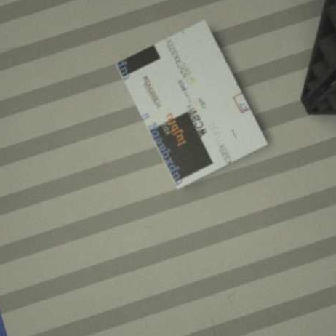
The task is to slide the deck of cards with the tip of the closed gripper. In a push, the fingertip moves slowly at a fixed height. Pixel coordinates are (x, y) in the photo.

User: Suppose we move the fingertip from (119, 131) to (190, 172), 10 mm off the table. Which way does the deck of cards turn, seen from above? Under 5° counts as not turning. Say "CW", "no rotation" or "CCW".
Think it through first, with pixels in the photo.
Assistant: In the photo, it goes mostly right.
The center of mass is at (192, 107).
The push's line passes below the center of mass.
Pushing right, below the center of mass, turns it counterclockwise.
Answer: CCW
